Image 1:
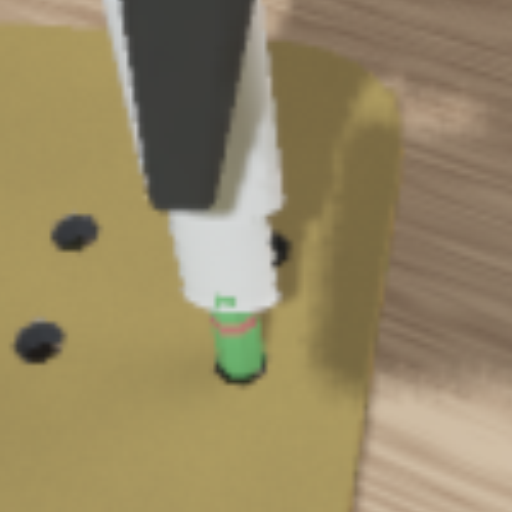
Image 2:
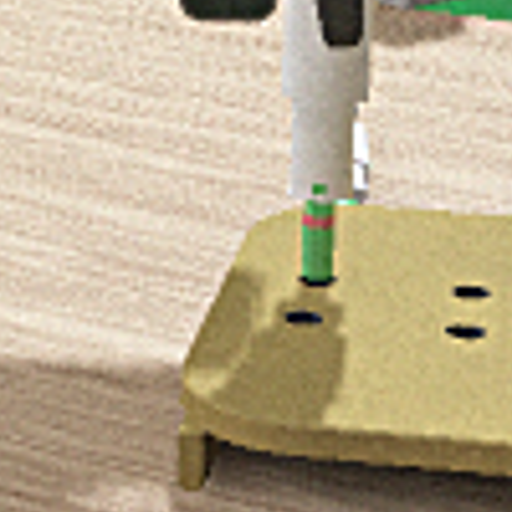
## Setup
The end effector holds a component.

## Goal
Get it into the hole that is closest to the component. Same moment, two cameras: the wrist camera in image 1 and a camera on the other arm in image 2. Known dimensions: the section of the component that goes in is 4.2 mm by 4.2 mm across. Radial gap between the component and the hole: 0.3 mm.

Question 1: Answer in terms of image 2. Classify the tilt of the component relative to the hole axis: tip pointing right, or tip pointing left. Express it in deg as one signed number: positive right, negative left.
-0.3
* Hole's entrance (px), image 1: (240, 363)
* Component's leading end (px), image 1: (241, 359)
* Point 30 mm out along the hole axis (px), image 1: (209, 162)
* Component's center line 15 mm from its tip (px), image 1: (226, 267)
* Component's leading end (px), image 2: (316, 274)
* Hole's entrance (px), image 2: (317, 279)
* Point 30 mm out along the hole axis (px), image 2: (326, 67)
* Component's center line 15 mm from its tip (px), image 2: (321, 169)
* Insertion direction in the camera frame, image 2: [-0.04, 0.97, 0.22]
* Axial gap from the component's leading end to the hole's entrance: 0.0008 m
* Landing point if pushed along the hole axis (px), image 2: (316, 279)
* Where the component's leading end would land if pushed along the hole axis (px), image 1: (242, 363)
